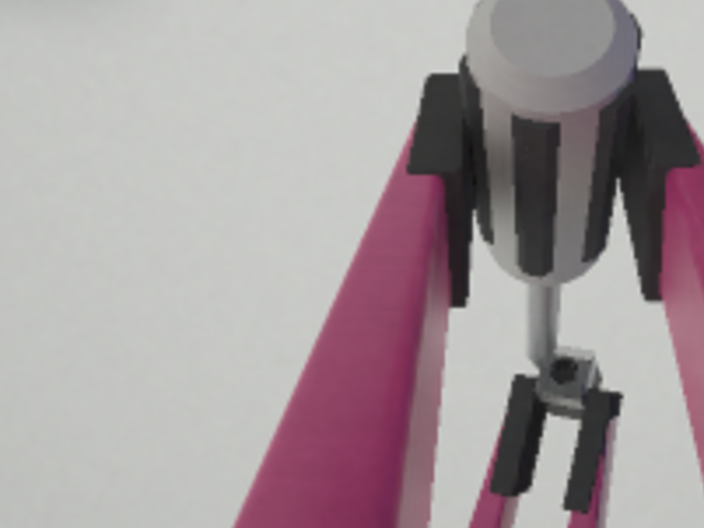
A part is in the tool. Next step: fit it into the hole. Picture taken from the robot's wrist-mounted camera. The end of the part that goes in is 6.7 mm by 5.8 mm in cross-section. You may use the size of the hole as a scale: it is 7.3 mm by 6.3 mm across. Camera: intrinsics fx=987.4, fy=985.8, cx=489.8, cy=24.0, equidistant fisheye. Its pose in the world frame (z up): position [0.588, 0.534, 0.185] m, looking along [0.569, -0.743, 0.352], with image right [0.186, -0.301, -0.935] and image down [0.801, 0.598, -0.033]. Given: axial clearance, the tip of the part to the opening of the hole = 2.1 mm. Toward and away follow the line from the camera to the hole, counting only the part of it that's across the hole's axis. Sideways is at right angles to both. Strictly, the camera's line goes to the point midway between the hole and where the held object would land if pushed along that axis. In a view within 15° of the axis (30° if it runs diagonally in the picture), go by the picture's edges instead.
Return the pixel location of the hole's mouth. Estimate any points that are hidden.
(564, 371)

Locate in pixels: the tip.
(541, 356)

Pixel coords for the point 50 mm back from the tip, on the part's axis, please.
(544, 285)

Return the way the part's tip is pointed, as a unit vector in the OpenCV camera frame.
[0.04, 0.58, 0.82]

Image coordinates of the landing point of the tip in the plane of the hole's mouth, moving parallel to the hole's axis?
(542, 358)

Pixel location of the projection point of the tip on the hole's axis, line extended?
(563, 368)

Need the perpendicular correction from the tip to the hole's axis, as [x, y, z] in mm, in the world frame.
[1.1, 2.0, -5.7]

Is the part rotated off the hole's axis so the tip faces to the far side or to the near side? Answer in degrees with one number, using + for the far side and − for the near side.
5

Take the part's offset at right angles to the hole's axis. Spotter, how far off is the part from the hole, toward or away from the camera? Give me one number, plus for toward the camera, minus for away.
-5.2 mm

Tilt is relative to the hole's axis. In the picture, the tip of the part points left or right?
left

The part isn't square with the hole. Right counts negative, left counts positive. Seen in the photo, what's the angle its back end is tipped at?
-8°

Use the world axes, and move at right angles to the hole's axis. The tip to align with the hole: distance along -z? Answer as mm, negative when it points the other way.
5.7

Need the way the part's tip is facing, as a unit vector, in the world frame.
[0.93, -0.27, 0.23]

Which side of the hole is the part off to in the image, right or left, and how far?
Left, 3.3 mm

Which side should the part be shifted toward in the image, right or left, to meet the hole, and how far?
Right, 3.3 mm

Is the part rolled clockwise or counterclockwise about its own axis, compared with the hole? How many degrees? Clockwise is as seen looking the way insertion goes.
Unclear from this view: probably between 10° clockwise and 22° counterclockwise. A closer look or another angle would help.
